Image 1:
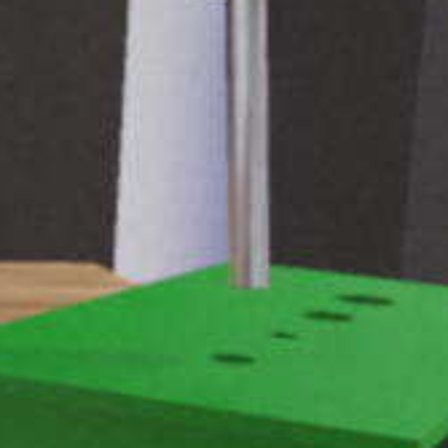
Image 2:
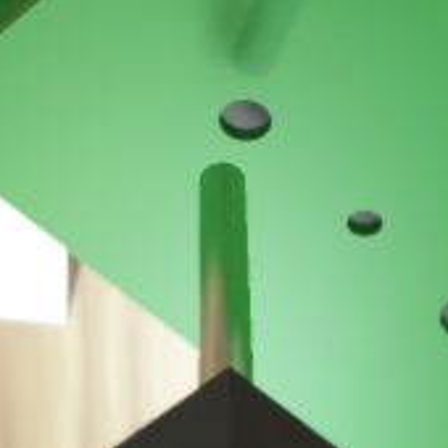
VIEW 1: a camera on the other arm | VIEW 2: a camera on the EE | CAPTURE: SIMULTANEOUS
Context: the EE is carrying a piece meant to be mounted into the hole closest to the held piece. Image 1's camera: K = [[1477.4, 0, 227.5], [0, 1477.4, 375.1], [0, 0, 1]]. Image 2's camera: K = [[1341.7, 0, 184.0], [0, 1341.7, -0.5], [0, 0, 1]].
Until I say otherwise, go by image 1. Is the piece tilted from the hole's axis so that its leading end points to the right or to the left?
right
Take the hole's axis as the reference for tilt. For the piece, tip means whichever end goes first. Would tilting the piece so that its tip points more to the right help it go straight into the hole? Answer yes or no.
no
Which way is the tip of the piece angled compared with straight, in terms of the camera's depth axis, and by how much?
Toward the camera, 2°
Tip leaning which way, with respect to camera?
Toward the camera.
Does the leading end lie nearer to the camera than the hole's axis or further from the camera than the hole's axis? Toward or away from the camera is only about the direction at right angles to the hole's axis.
nearer
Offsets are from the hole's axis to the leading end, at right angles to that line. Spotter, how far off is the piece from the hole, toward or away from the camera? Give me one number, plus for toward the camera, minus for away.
+1 mm
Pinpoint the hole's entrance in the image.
(232, 359)
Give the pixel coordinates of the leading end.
(249, 287)
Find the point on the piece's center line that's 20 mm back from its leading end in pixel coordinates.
(246, 110)
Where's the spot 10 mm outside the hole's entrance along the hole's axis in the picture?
(238, 274)
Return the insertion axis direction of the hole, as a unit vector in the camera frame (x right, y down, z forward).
[-0.07, 0.98, 0.21]
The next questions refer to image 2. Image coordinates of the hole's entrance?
(245, 120)
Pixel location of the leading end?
(222, 179)
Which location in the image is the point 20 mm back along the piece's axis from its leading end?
(224, 322)
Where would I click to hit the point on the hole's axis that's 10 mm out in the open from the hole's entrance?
(240, 184)
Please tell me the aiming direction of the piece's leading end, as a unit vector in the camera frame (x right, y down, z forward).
[0.01, -0.50, 0.87]
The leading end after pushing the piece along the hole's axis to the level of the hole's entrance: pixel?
(227, 124)
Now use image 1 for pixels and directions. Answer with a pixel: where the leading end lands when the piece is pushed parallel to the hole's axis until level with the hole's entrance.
(243, 362)
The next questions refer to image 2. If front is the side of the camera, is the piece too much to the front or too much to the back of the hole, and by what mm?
Too much to the back, 1 mm.
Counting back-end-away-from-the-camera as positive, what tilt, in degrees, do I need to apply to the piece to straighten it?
4 degrees
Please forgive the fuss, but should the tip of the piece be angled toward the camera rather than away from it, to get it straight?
Yes
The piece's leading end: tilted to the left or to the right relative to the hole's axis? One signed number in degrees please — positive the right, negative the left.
-4
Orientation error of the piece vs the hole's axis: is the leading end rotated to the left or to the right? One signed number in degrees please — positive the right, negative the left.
-4
